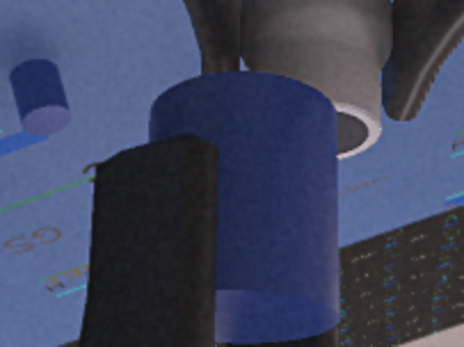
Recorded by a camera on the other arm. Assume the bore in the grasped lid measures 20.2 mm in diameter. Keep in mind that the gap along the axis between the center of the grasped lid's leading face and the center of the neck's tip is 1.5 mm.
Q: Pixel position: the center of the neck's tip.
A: [315, 134]
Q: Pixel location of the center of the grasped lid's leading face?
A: [243, 118]
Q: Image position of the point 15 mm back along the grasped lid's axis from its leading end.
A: [241, 222]
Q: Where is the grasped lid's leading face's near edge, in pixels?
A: [239, 69]
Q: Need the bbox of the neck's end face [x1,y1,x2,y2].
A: [251, 103, 380, 162]
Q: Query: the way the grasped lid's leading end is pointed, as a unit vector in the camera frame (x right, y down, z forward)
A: [0.02, -0.96, 0.27]
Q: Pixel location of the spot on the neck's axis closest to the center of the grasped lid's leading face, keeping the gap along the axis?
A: [315, 144]
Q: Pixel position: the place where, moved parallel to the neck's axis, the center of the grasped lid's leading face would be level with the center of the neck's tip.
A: [243, 108]
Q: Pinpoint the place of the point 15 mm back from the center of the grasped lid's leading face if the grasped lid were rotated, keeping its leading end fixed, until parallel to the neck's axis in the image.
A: [241, 222]
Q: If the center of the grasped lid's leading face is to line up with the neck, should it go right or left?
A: Right
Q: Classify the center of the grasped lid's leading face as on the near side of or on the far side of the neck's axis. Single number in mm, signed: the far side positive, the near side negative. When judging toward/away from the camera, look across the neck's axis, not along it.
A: -8
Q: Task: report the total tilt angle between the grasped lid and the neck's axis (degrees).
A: 0.0°
